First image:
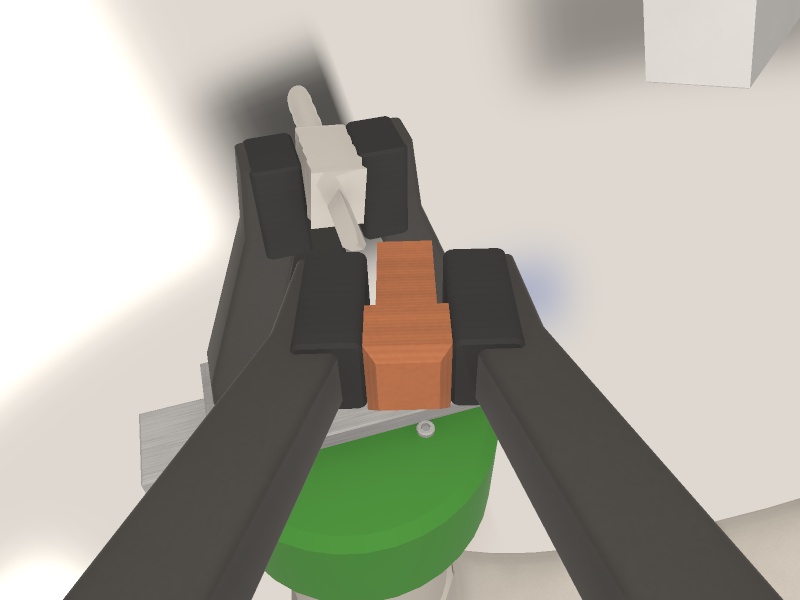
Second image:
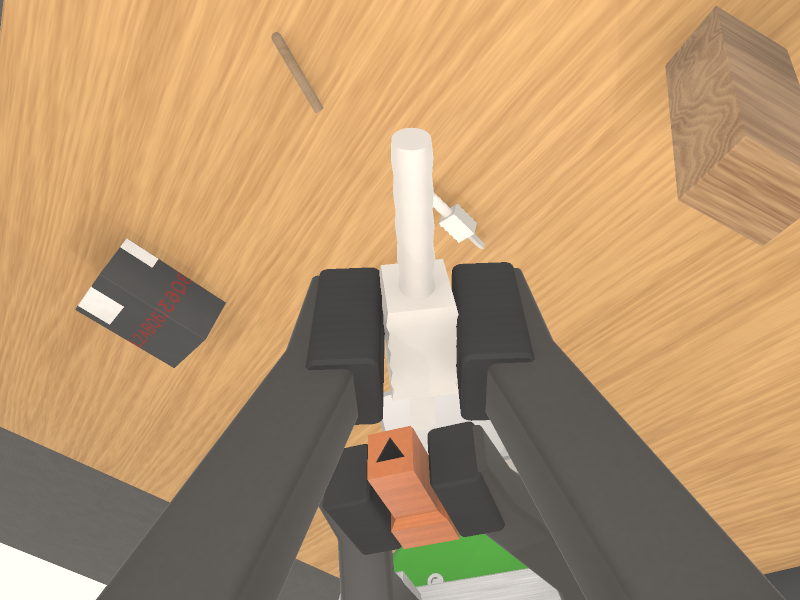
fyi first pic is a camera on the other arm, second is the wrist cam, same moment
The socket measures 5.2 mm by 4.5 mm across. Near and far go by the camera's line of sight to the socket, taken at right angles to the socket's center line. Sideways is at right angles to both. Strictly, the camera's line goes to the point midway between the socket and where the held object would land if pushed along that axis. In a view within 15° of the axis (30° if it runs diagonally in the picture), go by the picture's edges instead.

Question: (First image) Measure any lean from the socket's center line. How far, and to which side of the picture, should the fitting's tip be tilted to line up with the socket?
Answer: 16° to the left
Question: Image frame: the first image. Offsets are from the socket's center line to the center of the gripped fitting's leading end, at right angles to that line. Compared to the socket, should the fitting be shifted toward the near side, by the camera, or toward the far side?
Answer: Toward the near side, 0.9 mm.
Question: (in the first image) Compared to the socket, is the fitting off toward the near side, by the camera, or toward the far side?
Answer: Toward the far side, 0.9 mm.
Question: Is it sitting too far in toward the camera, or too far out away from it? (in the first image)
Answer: Too far out away from it
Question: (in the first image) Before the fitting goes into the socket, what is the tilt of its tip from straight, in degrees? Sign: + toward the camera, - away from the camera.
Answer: -4°
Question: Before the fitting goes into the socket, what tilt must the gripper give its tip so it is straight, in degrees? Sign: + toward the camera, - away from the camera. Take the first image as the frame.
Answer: +4°
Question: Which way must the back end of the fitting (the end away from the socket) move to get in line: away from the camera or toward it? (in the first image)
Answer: Away from the camera
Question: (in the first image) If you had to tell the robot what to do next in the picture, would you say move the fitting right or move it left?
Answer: I'd say move it right.
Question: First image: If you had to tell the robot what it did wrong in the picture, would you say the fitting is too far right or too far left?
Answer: I'd say it's too far left.
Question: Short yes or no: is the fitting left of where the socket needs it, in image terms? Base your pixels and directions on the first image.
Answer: Yes
